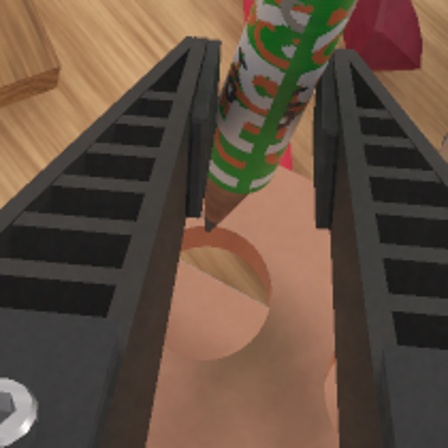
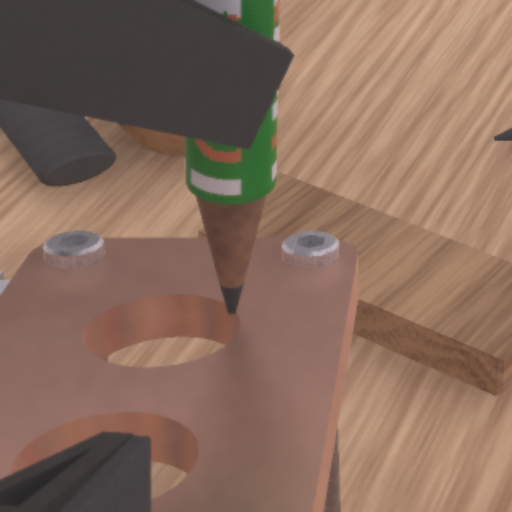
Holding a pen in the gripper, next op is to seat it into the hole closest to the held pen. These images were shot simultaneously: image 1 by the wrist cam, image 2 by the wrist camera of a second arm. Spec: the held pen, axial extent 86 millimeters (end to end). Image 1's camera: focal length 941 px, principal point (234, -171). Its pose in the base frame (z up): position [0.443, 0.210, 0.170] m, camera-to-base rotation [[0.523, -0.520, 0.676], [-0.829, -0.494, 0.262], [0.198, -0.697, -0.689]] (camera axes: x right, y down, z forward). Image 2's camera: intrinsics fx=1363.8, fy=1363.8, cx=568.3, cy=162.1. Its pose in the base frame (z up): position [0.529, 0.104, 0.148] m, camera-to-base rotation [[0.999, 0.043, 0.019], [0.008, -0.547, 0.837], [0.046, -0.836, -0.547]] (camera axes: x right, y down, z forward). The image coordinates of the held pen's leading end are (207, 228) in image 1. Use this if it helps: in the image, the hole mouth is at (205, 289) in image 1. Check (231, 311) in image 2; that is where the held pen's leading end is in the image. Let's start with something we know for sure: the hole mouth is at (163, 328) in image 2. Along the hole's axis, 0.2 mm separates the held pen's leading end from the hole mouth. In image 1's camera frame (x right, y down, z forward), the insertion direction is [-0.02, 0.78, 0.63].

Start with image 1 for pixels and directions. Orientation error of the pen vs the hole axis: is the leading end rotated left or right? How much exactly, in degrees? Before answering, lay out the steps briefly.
Leading end at (207, 228)
30 mm back along its center line: (265, 94)
If it were straight, that would be at (207, 86)
The difference has a component of 57.1 px right
At about 9.35 px/mm, that's 57.1 / 9.35 = 6.1 mm
Its rear end leans asin(6.1 / 30) = 12° that way, so its leading end points left
Final answer: 12° left
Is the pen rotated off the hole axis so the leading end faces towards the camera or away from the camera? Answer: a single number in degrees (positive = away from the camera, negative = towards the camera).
1
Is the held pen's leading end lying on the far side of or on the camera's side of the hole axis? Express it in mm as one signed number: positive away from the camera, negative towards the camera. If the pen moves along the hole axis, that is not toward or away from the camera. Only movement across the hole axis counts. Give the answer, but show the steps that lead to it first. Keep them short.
Image 1: leading end at (207, 228), hole at (205, 289)
Image 2: leading end at (231, 311), hole at (163, 328)
Let g be the gap along the axis, d the offset away from image 1's camera, and s the offset to the right in image 1
s ≈ 0.3 mm
In image 1 it looks 6.9 mm out along the axis: 0.42 g + 0.91 d = 6.9
In image 2 it looks 1.0 mm out along the axis: 0.88 g + 0.12 d - 0.45 s = 1.0
Solving: g = 0.3 mm, d = 7.5 mm
Final answer: 7.5
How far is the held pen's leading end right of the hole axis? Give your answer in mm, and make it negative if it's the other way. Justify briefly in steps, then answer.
Leading end at (207, 228), hole at (205, 289)
Gap along the axis ≈ 0.2 mm
Pushed straight in, it lands at (207, 229)
Its miss has a component of 2.6 px right
Scale that way ≈ 8.07 px/mm
Offset = 2.6 / 8.07 = 0.3 mm
Final answer: 0.3
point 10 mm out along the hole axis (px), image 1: (205, 248)
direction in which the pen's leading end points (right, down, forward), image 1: [-0.22, 0.75, 0.63]
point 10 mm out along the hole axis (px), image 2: (155, 243)
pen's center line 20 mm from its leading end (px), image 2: (231, 157)
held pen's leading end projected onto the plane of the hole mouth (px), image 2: (231, 313)
